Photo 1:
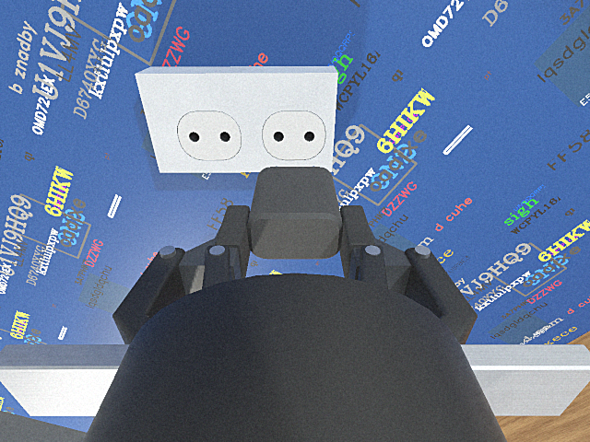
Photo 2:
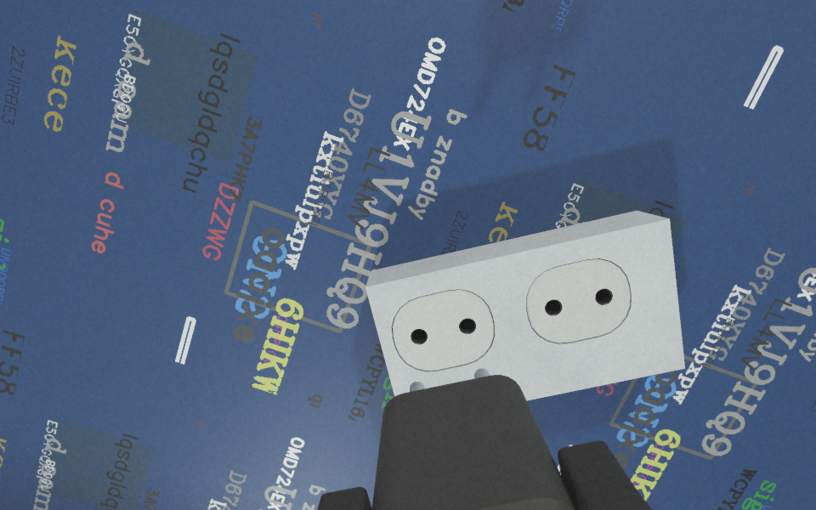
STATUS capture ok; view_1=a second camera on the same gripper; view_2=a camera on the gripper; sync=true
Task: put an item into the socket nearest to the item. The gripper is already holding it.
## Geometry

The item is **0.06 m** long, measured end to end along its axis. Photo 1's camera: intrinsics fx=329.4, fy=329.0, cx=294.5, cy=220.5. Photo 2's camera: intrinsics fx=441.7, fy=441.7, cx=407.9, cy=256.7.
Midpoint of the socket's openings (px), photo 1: (294, 136)
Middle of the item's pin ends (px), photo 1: (295, 169)
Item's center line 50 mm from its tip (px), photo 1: (295, 223)
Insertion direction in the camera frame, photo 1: [0.00, -0.55, 0.83]
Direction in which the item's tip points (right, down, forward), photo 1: [0.00, -0.55, 0.83]
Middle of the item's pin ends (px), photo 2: (449, 380)
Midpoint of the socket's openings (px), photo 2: (443, 331)
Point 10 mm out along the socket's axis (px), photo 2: (445, 342)
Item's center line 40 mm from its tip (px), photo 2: (465, 480)
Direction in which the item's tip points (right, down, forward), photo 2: [0.01, -0.23, 0.97]
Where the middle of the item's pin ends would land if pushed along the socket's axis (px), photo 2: (440, 325)
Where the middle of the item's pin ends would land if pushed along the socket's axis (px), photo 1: (295, 140)
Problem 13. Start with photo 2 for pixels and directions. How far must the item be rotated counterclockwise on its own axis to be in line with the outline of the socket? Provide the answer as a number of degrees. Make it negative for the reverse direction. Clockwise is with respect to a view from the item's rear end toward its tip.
0.2
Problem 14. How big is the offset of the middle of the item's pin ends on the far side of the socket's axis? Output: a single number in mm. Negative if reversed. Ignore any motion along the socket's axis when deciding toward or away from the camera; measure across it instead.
-2.6
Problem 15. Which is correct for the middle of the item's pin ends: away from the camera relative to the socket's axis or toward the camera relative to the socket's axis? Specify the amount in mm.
Toward, 2.6 mm
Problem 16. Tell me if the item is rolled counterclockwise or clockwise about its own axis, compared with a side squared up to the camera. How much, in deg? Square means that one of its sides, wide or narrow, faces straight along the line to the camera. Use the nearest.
Counterclockwise, 3.5°
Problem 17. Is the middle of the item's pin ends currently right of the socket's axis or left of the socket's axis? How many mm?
Left, 0.8 mm
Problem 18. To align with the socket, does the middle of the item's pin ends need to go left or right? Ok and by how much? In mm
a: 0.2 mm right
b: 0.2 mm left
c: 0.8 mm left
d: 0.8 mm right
d
